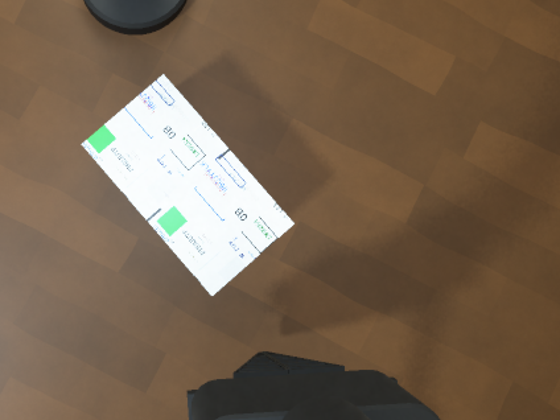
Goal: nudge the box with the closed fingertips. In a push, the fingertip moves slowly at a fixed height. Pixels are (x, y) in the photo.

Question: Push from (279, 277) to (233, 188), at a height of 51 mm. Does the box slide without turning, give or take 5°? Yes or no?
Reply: No
